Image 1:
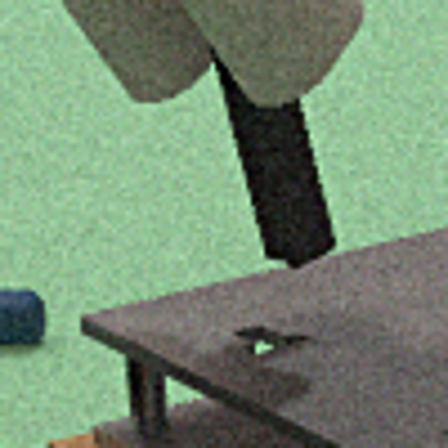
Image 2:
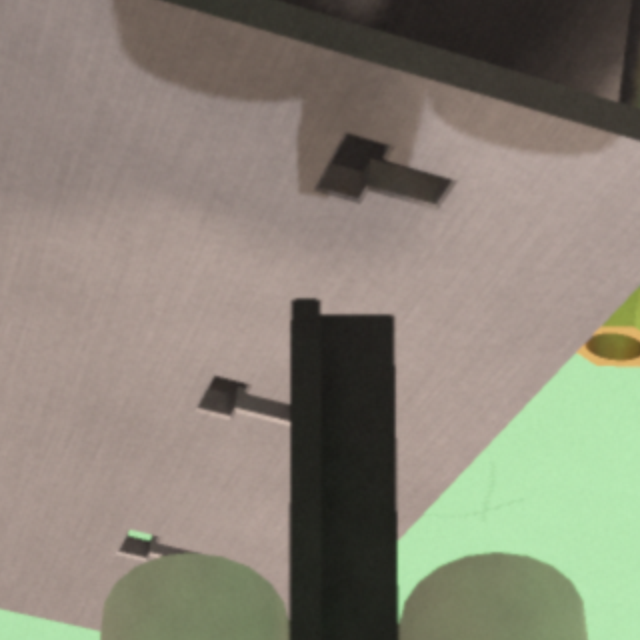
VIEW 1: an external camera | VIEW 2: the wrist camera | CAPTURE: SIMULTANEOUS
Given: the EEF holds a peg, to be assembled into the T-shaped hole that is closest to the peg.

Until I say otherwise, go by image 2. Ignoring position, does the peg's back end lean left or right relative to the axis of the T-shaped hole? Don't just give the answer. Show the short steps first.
Leading end at [343, 321]
20 mm back along its center line: [344, 567]
If it were straight, that would be at [301, 573]
The difference has a component of 41.1 px right
At about 14.03 px/mm, that's 41.1 / 14.03 = 2.9 mm
Its back end leans asin(2.9 / 20) = 8° that way, so its leading end points left
Answer: right

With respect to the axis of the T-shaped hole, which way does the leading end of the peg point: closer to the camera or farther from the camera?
farther

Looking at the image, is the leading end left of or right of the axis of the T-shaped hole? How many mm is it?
left, 1.6 mm

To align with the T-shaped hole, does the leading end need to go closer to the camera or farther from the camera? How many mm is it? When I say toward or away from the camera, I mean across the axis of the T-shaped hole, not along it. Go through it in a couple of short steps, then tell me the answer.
Image 2: leading end at [343, 321], T-shaped hole at [388, 179]
Image 1: leading end at [297, 258], T-shaped hole at [264, 336]
Let g be the gap along the axis, d the offset away from image 2's camera, and s the offset to the right in image 2
s ≈ -1.6 mm
In image 2 it looks 10.6 mm out along the axis: 0.87 g + 0.49 d = 10.6
In image 1 it looks 4.9 mm across the axis (right is positive): 0.74 d - 0.67 s = 4.9
Solving: g = 9.3 mm, d = 5.2 mm
Answer: closer, 5.2 mm

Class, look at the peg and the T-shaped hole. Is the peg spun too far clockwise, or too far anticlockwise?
anticlockwise

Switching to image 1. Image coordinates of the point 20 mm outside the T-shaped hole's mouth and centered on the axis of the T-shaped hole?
[251, 183]

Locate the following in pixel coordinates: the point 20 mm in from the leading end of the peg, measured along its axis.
[256, 104]

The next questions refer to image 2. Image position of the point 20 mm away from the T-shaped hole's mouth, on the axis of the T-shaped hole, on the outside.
[347, 430]

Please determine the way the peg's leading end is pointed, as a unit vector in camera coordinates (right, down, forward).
[-0.01, -0.94, 0.34]

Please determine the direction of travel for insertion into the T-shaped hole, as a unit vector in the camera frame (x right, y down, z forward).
[0.14, -0.95, 0.27]

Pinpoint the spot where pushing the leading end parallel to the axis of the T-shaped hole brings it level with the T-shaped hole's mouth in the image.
[361, 209]

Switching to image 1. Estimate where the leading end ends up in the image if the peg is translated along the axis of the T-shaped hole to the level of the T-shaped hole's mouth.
[302, 328]

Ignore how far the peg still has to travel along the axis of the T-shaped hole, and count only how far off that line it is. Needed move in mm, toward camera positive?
2.3 mm
